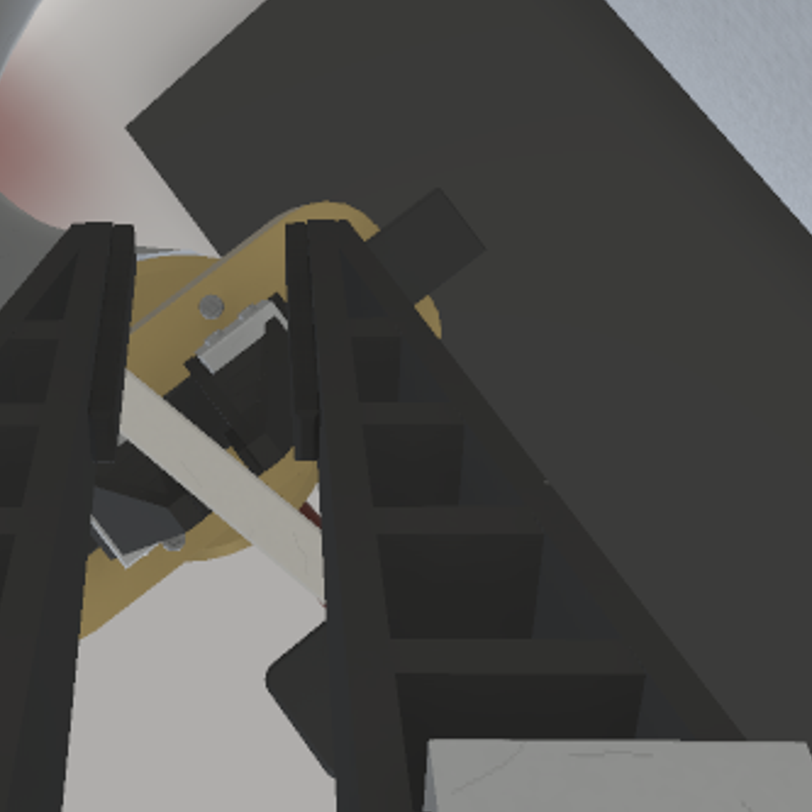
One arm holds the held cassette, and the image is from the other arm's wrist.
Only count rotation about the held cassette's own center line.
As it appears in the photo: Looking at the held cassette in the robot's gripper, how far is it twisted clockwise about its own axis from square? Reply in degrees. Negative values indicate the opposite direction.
-13
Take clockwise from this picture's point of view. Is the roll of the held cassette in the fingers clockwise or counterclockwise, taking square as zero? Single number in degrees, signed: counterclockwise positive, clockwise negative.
13
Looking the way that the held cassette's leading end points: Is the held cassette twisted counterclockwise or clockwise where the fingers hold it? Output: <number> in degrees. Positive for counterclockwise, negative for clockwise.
-13
